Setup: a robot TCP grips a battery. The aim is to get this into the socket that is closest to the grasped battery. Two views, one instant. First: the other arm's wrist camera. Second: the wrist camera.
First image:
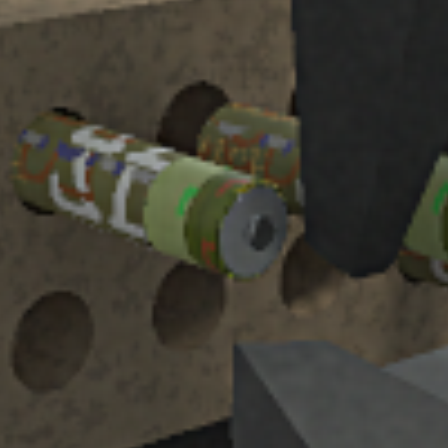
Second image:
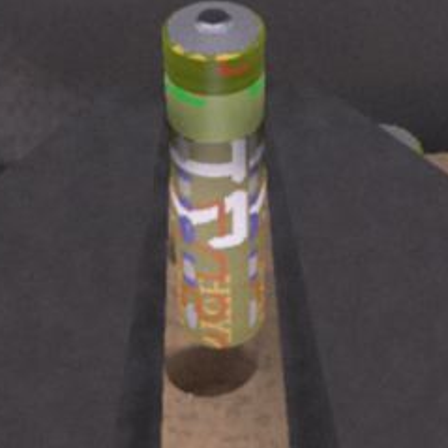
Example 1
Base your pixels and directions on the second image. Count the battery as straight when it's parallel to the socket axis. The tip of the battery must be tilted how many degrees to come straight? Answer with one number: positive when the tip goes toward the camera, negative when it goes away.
+3°
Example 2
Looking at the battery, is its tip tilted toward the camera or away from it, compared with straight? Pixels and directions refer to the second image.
away
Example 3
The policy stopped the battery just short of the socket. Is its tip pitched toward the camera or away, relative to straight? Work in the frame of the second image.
Its tip is pitched away from the camera.
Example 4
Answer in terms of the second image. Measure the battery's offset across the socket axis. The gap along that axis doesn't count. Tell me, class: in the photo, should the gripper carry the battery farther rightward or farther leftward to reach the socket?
It should carry it farther leftward.
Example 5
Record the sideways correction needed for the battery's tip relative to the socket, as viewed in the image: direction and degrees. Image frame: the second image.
Right, 3°
